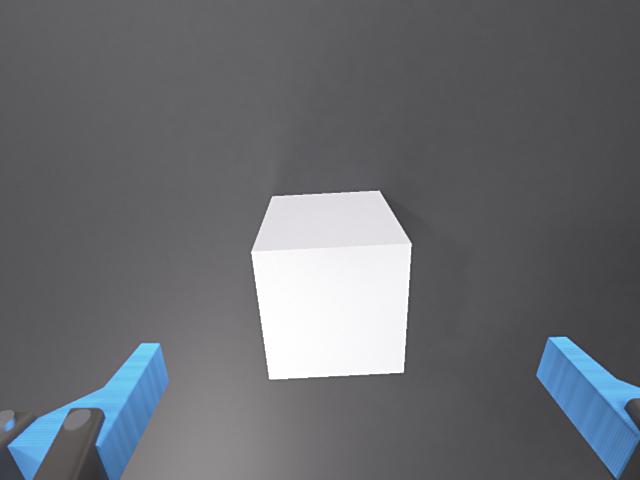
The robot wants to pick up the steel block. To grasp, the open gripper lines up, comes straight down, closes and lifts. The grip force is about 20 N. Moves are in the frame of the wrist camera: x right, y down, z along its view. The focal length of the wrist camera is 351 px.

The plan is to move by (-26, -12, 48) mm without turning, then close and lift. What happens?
It's held firmly, and lifts cleanly.
